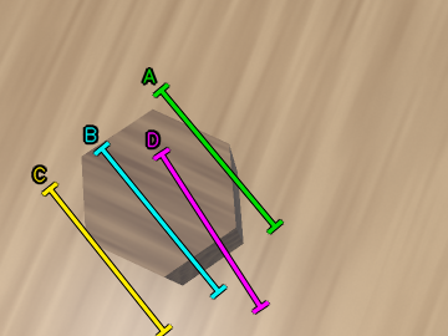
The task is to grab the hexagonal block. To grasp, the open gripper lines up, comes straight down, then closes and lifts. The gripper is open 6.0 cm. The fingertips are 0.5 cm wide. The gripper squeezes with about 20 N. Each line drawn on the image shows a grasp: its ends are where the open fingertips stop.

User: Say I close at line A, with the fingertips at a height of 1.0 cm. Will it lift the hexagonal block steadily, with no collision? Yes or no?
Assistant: No
